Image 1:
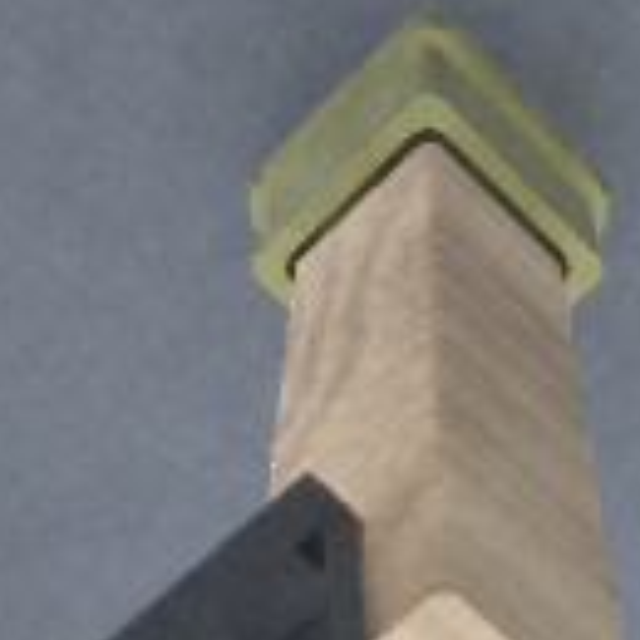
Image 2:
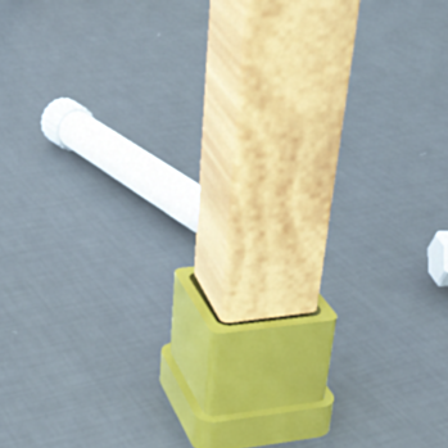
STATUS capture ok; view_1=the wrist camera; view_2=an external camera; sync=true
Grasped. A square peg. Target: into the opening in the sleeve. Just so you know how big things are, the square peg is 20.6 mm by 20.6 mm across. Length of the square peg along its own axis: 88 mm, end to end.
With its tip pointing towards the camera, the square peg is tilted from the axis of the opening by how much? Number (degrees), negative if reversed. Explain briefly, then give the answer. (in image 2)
Tip at [254, 290]
50 mm back along its center line: [277, 53]
If it were straight, that would be at [279, 48]
The difference has a component of 4.2 px nearer to the camera
At about 1.72 px/mm, that's 4.2 / 1.72 = 2.4 mm
Its back end leans asin(2.4 / 50) = 3° that way, so its tip points further from the camera
Answer: -3
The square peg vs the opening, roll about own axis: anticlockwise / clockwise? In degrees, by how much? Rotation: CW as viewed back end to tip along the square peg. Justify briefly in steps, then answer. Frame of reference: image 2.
Across its tip, its midline runs from [206, 295] to [300, 284]
Matched to the opening, that would run from [207, 296] to [300, 284]
So it's rolled about 1° clockwise
Answer: Clockwise, 1 deg
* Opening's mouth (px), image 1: [428, 269]
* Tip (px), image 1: [428, 272]
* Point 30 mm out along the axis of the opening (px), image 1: [426, 379]
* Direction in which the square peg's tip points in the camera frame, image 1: [-0.01, -0.53, 0.85]
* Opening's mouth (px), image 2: [253, 293]
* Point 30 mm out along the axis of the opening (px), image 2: [267, 156]
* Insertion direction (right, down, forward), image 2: [-0.05, 0.82, 0.56]
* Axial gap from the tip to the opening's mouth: 0.8 mm
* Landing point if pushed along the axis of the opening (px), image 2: [254, 293]
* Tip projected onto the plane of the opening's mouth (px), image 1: [428, 269]
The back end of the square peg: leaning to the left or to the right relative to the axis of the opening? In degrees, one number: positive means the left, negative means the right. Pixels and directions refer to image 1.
-1
